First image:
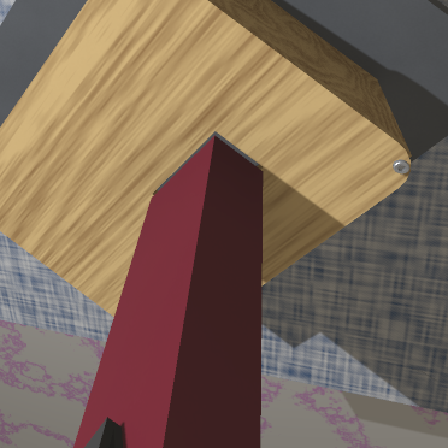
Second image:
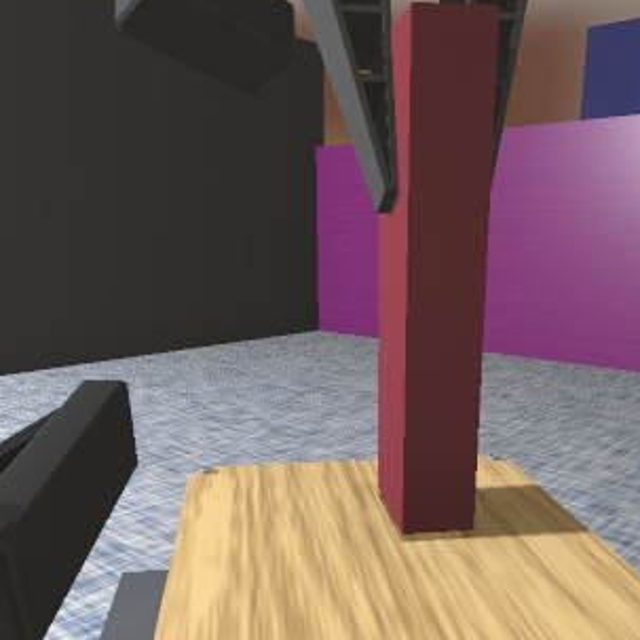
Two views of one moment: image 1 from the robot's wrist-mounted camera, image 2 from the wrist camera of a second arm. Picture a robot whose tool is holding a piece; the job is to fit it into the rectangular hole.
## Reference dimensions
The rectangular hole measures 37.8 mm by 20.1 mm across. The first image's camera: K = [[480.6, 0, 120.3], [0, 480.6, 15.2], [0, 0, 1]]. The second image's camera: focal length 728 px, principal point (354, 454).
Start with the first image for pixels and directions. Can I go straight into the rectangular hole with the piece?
Yes. It's lined up and straight, so guide it straight in.
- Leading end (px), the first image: (204, 185)
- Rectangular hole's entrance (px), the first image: (204, 181)
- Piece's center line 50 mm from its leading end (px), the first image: (181, 314)
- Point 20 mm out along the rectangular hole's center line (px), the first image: (197, 222)
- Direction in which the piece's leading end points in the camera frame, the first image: [0.27, -0.35, 0.90]
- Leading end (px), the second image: (422, 507)
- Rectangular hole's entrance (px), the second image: (421, 513)
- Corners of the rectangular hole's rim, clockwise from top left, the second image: (377, 493), (438, 490), (474, 537), (401, 542)
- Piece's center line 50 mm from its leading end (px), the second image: (426, 337)
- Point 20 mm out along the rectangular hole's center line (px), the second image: (423, 449)
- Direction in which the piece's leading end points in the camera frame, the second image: [0.00, 0.95, 0.30]
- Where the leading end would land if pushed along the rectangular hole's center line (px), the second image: (421, 513)
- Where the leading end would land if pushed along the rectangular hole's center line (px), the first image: (205, 181)
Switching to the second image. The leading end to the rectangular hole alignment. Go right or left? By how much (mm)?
0.0 mm
